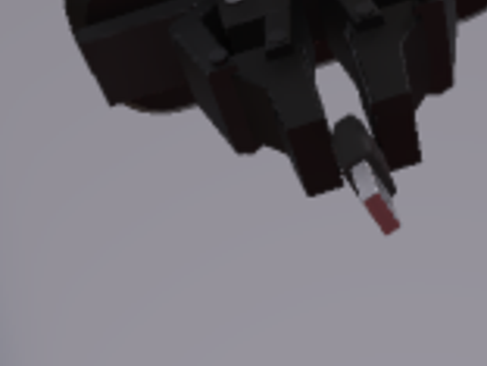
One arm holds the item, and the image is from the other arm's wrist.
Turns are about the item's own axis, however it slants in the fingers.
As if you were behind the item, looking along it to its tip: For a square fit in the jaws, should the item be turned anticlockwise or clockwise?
anticlockwise
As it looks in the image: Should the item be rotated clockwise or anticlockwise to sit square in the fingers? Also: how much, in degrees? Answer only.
clockwise, 17 degrees
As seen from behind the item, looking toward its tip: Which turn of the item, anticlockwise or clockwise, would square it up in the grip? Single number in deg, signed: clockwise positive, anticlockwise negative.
-17
